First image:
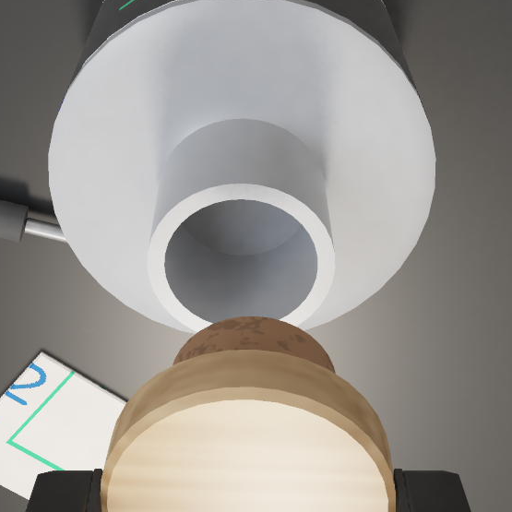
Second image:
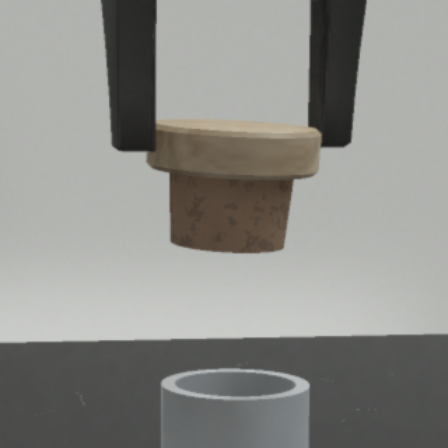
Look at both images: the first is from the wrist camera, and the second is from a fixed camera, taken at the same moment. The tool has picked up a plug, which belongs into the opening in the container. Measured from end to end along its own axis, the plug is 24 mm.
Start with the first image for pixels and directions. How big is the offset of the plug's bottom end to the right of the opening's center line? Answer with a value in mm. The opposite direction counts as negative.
1.9
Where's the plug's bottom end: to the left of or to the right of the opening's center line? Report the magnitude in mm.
1.9 mm right
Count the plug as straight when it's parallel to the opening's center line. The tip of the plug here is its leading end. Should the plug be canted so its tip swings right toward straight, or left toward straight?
Left
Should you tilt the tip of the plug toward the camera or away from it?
toward
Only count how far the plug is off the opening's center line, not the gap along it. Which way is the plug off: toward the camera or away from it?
Away from the camera, 0.9 mm.
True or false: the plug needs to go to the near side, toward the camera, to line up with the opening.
True
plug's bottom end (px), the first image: [253, 386]
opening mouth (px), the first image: [241, 266]
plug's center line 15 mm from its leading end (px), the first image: [249, 458]
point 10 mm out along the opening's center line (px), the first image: [240, 301]
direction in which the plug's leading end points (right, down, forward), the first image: [0.03, -0.49, 0.87]
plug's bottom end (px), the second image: [227, 244]
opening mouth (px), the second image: [235, 383]
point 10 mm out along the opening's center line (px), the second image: [235, 337]
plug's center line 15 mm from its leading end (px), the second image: [231, 171]
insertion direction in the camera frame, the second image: [0.01, 0.98, 0.18]
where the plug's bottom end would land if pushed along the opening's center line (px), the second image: [225, 383]
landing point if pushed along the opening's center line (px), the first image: [252, 270]
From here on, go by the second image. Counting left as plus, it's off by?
2.1 mm
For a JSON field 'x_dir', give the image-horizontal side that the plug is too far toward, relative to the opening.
left
